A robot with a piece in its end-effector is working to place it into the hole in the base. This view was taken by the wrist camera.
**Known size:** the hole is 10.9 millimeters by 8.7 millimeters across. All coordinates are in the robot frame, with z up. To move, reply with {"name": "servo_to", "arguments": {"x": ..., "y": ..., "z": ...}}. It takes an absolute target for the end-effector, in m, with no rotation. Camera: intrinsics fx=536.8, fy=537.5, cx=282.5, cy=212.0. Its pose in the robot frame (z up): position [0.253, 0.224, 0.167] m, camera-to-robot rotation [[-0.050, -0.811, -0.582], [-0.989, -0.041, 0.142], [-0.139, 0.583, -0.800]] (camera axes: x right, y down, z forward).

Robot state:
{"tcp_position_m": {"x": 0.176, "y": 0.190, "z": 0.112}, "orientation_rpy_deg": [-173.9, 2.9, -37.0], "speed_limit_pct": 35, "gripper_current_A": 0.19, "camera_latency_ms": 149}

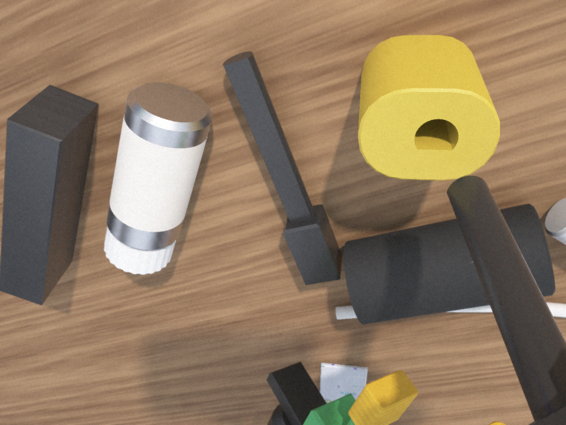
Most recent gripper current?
0.19 A
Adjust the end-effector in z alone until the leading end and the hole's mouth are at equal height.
{"name": "servo_to", "arguments": {"x": 0.176, "y": 0.190, "z": 0.101}}
